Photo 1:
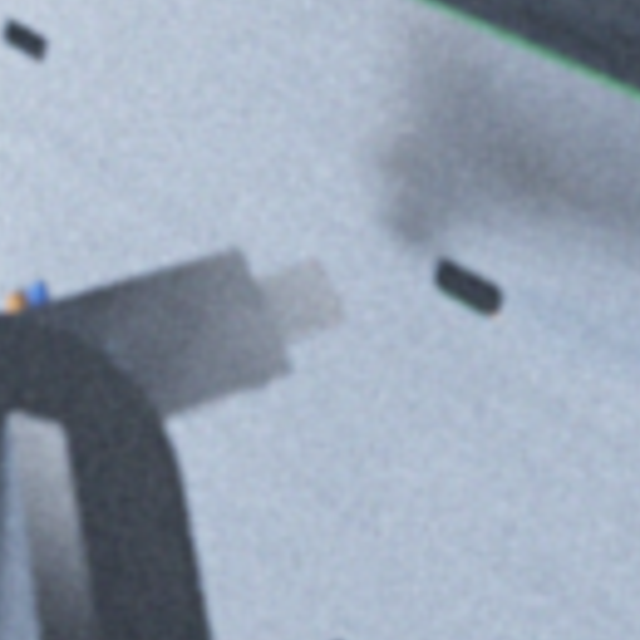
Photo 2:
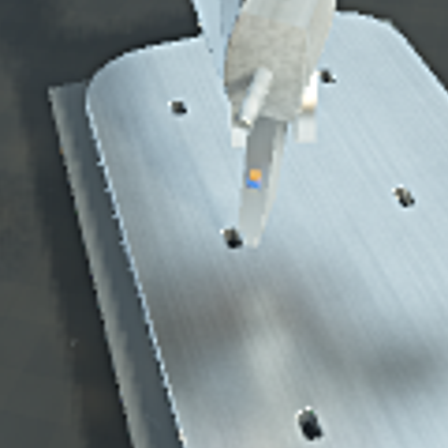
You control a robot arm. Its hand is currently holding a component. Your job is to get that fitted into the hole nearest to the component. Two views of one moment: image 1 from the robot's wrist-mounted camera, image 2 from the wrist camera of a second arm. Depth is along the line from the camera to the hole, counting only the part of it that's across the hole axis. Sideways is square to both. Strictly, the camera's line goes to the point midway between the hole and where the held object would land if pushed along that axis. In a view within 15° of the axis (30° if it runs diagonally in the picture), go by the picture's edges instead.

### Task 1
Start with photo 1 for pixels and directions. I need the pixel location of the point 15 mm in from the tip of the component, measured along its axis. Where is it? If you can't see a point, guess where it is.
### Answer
(168, 343)
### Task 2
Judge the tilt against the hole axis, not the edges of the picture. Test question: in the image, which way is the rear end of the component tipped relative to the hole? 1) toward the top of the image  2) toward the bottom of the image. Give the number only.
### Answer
1
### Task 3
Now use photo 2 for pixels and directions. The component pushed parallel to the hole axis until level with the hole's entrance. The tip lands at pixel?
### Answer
(255, 263)
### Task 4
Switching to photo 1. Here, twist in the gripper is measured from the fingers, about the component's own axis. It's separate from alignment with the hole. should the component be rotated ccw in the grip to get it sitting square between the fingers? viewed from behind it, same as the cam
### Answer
yes
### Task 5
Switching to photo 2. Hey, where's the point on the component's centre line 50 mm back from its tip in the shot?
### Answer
(281, 35)
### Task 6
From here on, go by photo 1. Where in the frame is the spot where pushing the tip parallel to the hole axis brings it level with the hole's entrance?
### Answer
(367, 260)
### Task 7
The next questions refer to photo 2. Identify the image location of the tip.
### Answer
(254, 235)
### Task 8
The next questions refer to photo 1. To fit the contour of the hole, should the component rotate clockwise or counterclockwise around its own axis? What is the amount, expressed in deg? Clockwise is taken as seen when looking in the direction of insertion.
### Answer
counterclockwise, 35°
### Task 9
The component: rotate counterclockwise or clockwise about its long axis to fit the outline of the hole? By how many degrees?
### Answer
counterclockwise, 35°
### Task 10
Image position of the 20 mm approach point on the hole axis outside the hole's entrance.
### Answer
(341, 404)
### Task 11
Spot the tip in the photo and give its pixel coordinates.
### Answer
(325, 293)
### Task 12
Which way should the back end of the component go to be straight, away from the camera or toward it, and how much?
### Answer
Toward the camera, 9 degrees.
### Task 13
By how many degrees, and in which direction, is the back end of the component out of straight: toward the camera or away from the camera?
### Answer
9°, away from the camera
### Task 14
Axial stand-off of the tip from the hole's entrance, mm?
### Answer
6.8 mm
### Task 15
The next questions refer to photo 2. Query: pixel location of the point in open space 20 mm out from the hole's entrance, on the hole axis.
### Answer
(226, 152)
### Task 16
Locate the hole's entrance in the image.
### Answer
(232, 237)
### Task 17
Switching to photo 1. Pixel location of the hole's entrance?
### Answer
(467, 288)
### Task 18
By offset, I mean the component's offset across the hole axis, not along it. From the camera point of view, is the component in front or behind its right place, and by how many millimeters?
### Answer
Behind, 5.4 mm
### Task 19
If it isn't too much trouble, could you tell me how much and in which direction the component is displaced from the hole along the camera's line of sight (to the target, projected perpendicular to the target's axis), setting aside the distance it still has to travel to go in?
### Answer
5.4 mm away from the camera
